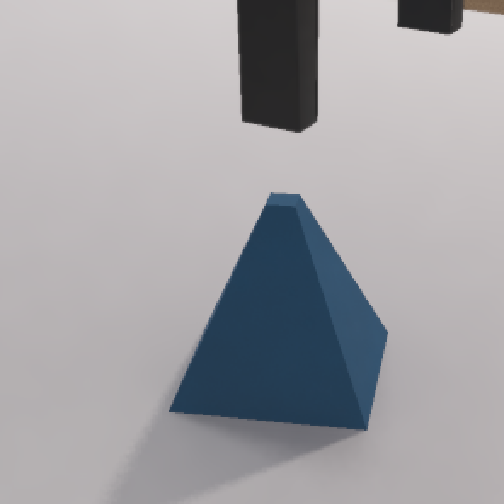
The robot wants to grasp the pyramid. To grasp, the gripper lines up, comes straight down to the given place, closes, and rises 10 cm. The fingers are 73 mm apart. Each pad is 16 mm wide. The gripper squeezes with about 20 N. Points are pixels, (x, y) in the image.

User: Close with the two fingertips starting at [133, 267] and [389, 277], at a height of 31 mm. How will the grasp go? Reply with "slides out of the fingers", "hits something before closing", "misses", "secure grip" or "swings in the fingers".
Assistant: secure grip
